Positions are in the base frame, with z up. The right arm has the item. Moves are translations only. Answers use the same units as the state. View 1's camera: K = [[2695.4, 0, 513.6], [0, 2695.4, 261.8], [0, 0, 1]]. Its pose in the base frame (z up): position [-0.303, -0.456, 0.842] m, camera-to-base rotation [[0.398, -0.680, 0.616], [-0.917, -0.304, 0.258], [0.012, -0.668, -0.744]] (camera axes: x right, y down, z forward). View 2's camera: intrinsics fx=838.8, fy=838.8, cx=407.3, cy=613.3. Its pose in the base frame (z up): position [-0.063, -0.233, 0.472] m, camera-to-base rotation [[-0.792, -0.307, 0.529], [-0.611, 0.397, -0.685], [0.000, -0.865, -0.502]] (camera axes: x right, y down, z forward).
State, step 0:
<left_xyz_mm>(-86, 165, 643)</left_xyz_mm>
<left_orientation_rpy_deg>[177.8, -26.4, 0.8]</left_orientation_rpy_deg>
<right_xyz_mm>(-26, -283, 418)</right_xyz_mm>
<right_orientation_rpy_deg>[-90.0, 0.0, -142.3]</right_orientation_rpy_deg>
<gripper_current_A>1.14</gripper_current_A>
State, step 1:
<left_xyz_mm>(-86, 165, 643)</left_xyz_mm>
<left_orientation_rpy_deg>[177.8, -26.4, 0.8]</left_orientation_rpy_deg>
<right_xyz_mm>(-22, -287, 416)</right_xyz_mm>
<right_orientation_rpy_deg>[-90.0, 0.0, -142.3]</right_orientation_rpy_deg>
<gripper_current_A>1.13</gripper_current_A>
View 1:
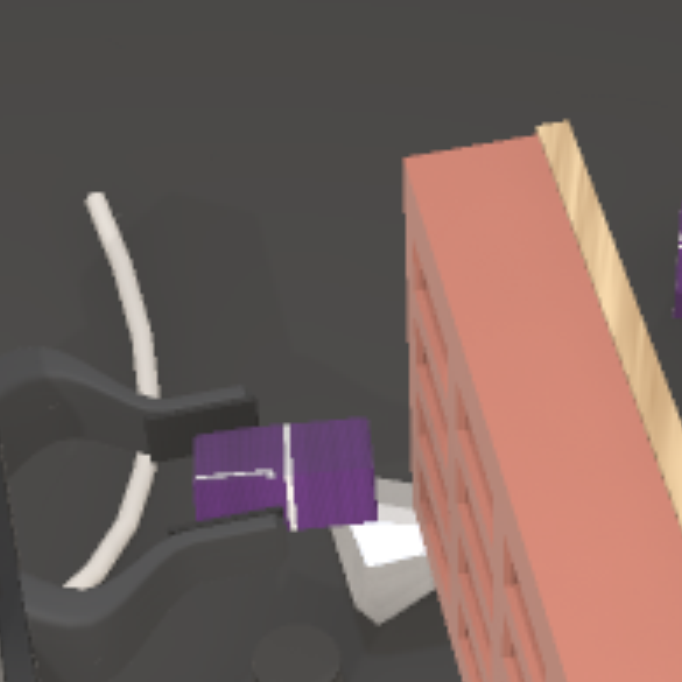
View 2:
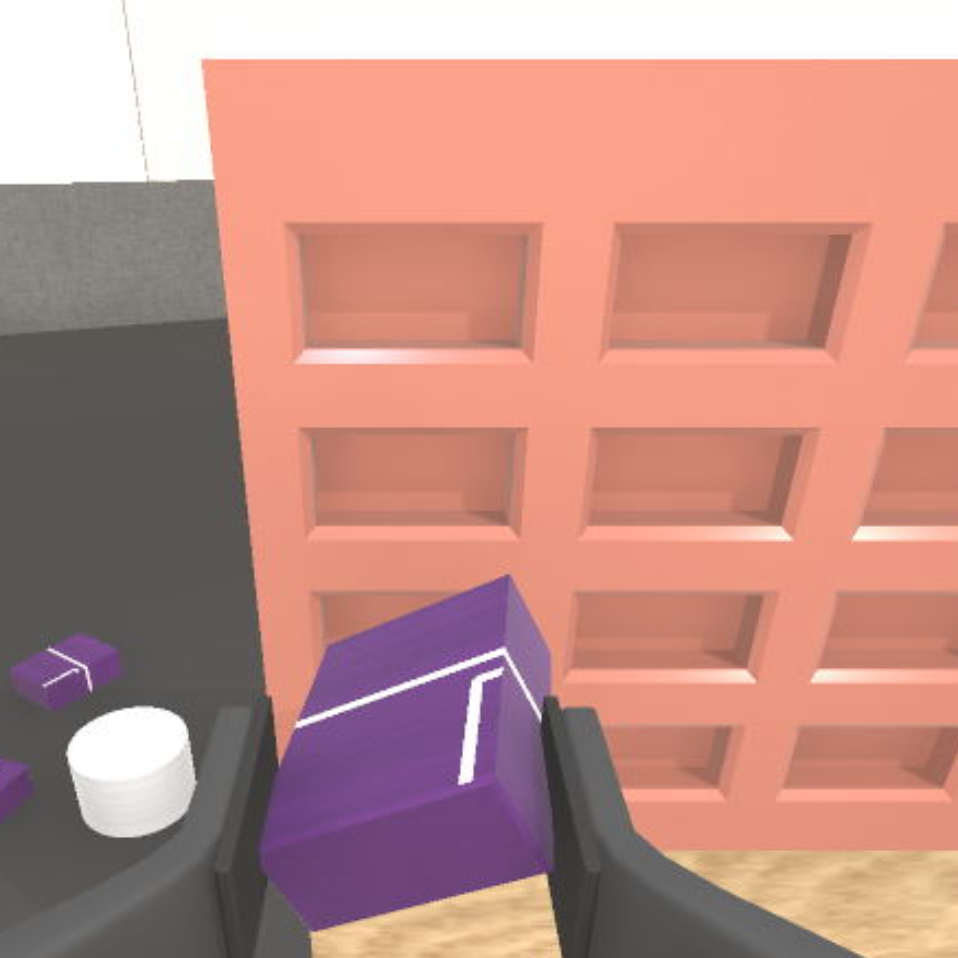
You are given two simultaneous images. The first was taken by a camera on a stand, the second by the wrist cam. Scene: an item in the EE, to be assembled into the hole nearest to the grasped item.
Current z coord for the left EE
643 mm
